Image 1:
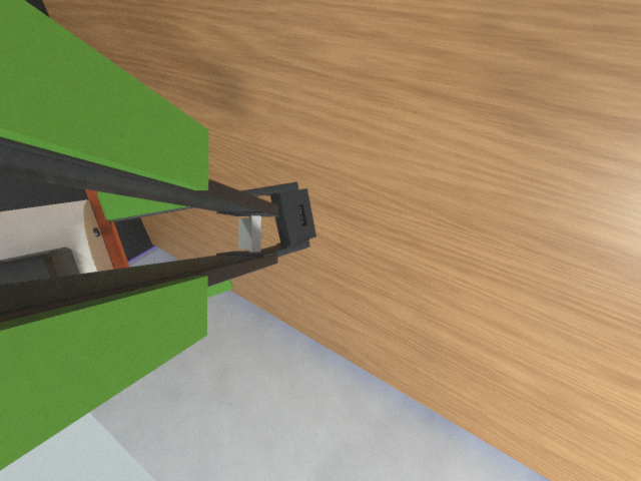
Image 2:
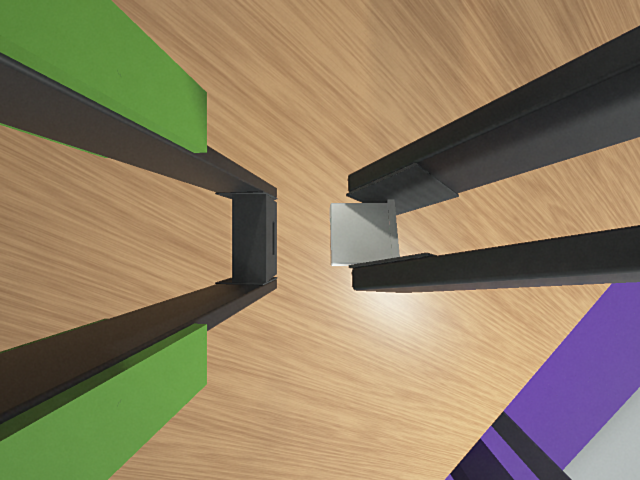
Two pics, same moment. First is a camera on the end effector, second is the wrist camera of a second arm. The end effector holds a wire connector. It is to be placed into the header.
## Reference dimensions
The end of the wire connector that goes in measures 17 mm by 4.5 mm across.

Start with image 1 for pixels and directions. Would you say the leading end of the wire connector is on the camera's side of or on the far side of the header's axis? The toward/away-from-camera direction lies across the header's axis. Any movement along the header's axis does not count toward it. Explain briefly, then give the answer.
Image 1: leading end at [242, 233], header at [302, 215]
Image 2: leading end at [330, 234], header at [273, 238]
Let g be the gap along the axis, d the offset away from image 1's camera, and s the offset downward in image 1
s ≈ 10.9 mm
In image 1 it looks -34.9 mm out along the axis: 0.56 g + 0.82 d - 0.04 s = -34.9
In image 2 it looks 15.3 mm out along the axis: 0.98 g + 0.2 d - 0.04 s = 15.3
Solving: g = 28.6 mm, d = -61.6 mm
Answer: camera's side
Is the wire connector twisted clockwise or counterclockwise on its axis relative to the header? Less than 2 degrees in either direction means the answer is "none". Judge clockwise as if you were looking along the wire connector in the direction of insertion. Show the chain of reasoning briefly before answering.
Across its leading end, its midline runs from [242, 248] to [242, 218]
Matched to the header, that would run from [246, 248] to [238, 219]
So it's rolled about 15° clockwise
Answer: clockwise
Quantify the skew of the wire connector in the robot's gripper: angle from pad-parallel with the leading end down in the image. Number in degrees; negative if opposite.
0
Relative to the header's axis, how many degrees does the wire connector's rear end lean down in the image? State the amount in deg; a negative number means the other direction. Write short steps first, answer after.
Leading end at [242, 233]
10 mm back along its center line: [249, 233]
If it were straight, that would be at [249, 234]
The difference has a component of 0.2 px up in the image
At about 1.87 px/mm, that's 0.2 / 1.87 = 0.1 mm
Its rear end leans asin(0.1 / 10) = 1° that way, so its leading end points down in the image
Answer: -1
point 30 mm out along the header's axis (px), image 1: [326, 213]
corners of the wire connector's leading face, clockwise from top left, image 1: [238, 218], [246, 219], [246, 248], [238, 248]
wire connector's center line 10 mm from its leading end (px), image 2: [366, 234]
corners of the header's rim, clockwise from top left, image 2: [272, 221], [274, 221], [274, 254], [272, 255]
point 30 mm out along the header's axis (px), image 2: [330, 238]
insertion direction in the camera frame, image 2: [-1.00, 0.00, 0.01]
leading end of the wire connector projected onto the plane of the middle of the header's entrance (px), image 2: [228, 234]
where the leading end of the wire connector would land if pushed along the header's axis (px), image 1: [226, 233]
